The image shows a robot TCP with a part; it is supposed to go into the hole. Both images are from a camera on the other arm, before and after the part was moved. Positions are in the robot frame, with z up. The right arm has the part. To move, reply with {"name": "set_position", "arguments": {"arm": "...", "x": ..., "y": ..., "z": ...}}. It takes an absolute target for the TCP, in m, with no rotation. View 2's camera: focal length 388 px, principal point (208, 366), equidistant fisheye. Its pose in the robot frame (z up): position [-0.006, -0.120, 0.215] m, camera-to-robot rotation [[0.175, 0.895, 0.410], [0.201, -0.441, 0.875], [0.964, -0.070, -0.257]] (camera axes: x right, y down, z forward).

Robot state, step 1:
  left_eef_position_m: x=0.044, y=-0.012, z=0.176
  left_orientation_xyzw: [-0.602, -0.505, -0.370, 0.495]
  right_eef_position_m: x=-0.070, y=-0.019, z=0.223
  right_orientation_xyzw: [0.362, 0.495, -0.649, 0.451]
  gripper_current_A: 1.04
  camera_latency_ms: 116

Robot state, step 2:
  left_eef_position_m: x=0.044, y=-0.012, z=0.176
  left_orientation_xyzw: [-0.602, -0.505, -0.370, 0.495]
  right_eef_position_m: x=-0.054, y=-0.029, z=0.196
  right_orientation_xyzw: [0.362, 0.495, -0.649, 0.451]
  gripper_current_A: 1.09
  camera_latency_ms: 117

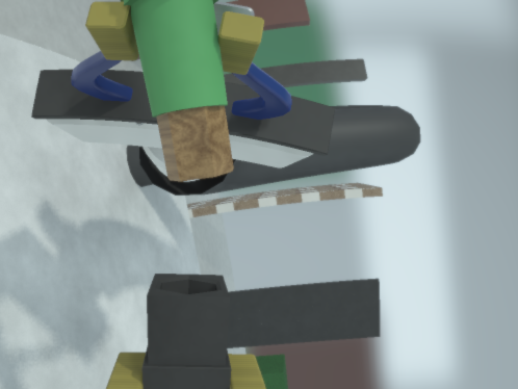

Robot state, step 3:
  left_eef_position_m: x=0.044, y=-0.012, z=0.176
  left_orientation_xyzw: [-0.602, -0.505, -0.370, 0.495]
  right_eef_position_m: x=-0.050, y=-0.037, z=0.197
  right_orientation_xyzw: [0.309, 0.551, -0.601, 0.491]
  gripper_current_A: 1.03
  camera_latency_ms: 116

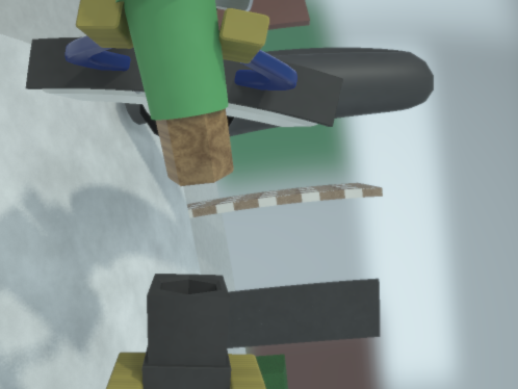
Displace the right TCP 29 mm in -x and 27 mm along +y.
{"name": "set_position", "arguments": {"arm": "right", "x": -0.079, "y": -0.010, "z": 0.197}}
